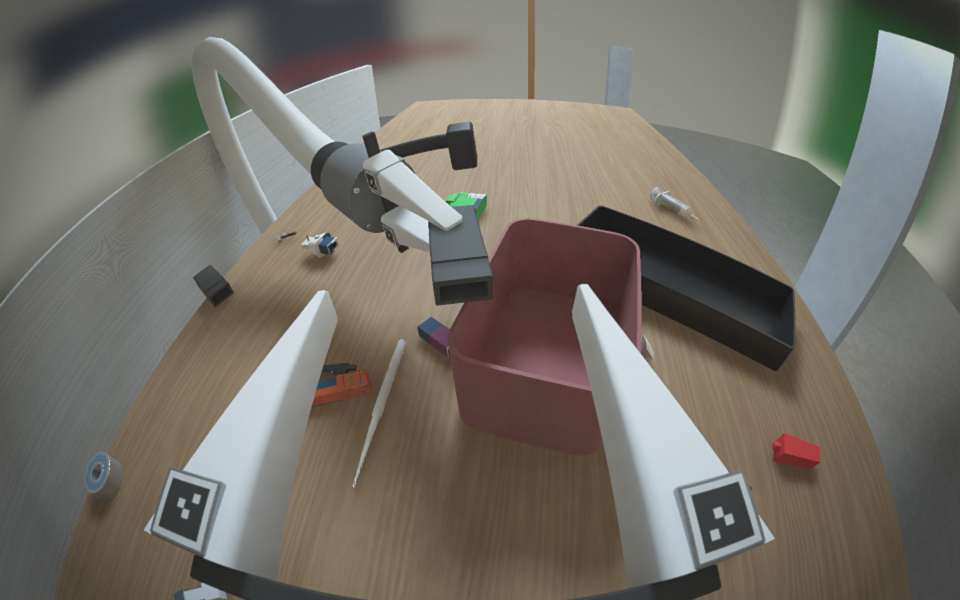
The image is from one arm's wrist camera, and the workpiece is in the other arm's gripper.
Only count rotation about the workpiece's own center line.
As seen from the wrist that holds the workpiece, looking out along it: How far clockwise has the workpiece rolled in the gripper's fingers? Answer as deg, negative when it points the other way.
-6

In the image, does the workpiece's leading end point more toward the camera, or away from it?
toward

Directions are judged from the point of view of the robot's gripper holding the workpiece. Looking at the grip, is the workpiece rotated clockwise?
no
